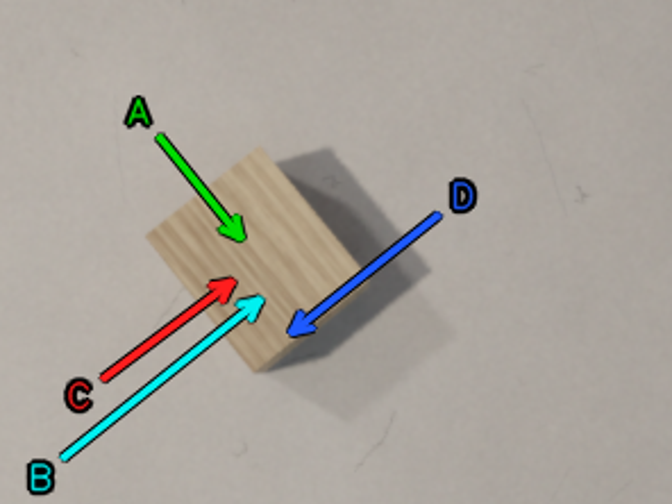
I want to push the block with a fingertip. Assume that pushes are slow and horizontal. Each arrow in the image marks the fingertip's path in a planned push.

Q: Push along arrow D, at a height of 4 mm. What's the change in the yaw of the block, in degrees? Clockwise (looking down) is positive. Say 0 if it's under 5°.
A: 47
